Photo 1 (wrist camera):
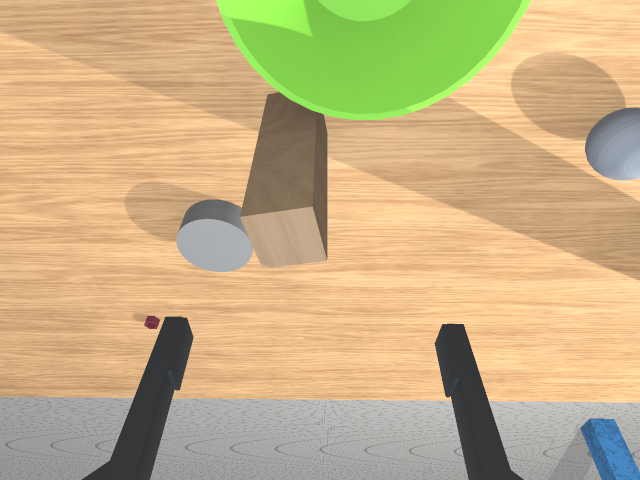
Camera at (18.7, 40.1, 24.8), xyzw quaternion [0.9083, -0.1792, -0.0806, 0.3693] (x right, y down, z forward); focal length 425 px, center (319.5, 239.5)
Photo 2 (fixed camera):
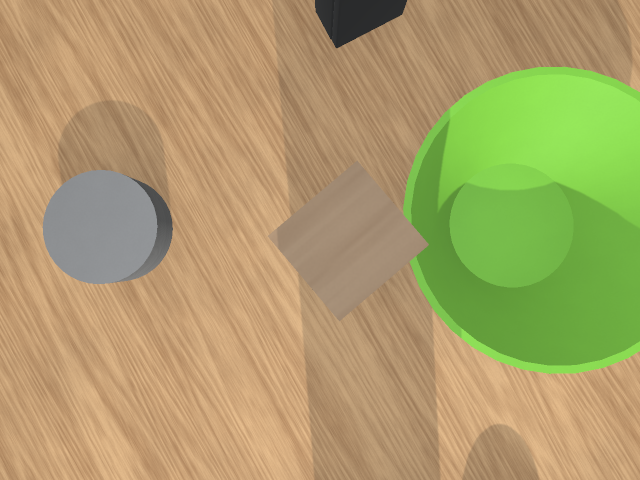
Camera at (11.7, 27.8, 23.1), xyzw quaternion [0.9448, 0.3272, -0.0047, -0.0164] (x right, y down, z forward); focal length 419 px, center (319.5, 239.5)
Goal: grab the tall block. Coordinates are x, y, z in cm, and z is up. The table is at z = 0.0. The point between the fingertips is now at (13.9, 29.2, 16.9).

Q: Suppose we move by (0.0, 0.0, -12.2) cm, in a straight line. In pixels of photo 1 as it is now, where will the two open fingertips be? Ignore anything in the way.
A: (243, 133) and (395, 137)

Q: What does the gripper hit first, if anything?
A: Nothing

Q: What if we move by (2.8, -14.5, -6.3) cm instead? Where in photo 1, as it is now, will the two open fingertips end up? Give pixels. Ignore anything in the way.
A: (383, 355) and (510, 358)

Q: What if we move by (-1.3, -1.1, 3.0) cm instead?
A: (154, 440) and (421, 447)

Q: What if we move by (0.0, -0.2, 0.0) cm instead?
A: (193, 331) and (438, 337)

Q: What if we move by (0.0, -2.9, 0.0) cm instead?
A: (236, 368) and (454, 374)
